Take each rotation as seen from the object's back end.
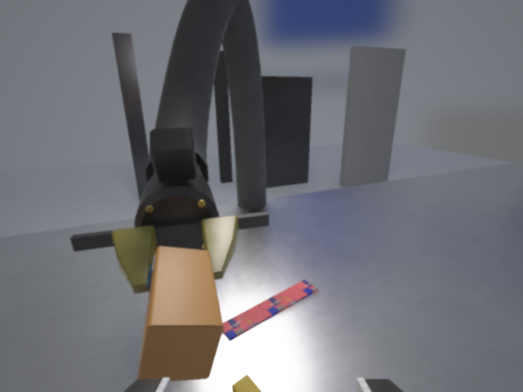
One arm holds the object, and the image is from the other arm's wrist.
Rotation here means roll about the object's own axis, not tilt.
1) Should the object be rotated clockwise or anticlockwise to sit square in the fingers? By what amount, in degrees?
16 degrees clockwise
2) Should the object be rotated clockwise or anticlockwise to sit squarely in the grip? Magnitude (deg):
16 degrees clockwise
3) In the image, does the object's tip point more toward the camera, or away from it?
Toward
